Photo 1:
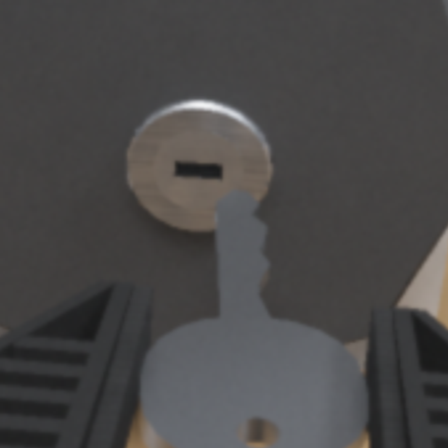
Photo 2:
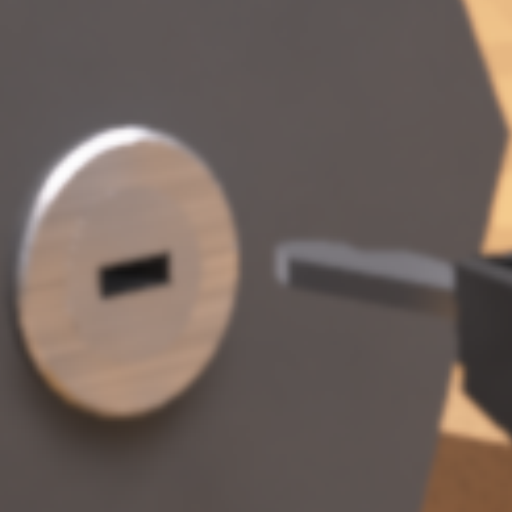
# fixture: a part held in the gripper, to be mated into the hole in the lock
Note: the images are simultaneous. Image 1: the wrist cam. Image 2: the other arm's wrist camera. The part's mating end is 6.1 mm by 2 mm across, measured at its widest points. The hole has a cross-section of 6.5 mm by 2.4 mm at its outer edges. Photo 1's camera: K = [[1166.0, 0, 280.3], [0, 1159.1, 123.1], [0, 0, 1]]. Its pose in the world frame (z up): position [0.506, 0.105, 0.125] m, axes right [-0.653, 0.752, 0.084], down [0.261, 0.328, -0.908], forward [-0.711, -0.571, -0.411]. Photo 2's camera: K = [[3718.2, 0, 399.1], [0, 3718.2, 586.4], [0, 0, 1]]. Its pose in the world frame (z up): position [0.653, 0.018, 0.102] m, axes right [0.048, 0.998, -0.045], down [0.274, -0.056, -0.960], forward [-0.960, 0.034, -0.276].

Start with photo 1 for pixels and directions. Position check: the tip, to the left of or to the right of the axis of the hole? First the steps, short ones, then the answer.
Tip at (239, 197), hole at (198, 170)
Gap along the axis ≈ 9.3 mm
Pushed straight in, it lands at (240, 164)
Its miss has a component of 41.4 px to the right
Scale that way ≈ 7.46 px/mm
Offset = 41.4 / 7.46 = 5.5 mm
=> right
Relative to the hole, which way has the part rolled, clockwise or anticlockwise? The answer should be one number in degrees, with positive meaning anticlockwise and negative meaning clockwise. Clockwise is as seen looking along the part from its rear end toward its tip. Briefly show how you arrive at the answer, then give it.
Across its tip, its midline runs from (232, 196) to (246, 197)
Matched to the hole, that would run from (232, 196) to (246, 197)
So it's rolled about 0°
=> 0
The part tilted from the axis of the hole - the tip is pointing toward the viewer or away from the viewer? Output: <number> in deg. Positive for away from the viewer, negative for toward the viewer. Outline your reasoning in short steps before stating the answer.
If it were straight, the part would be seen about 28° from end-on
It's seen about 31° from end-on
Its rear end leans 31 - 28 = 3° away from the viewer, so its tip points toward the viewer
=> -3
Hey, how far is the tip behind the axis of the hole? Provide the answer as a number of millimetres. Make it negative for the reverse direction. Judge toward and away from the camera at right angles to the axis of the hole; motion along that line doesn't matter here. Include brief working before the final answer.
Photo 1: tip at (239, 197), hole at (198, 170)
Photo 2: tip at (285, 257), hole at (134, 275)
Let g be the gap along the axis, d the offset away from photo 1's camera, and s the offset to the right in photo 1
s ≈ 5.6 mm
In photo 1 it looks 2.8 mm out along the axis: 0.45 g + 0.89 d - 0.03 s = 2.8
In photo 2 it looks 9.8 mm out along the axis: 0.66 g + 0.21 d + 0.72 s = 9.8
Solving: g = 9.2 mm, d = -1.3 mm
=> -1.3
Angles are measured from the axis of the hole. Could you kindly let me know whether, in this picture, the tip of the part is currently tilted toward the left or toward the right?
The tip is tilted toward the left.
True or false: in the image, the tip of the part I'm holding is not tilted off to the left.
False
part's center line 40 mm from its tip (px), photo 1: (254, 408)
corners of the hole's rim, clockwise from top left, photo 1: (174, 160), (223, 164), (222, 180), (174, 176)
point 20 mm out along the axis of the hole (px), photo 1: (189, 245)
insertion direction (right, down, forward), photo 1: [-0.01, -0.41, 0.91]
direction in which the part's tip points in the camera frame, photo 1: [-0.07, -0.46, 0.89]
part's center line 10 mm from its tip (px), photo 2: (395, 278)
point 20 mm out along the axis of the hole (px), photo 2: (336, 309)
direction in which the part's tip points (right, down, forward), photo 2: [-0.74, -0.19, 0.64]
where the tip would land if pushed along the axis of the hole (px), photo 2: (194, 243)
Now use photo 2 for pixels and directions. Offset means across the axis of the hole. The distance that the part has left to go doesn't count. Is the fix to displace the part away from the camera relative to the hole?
No
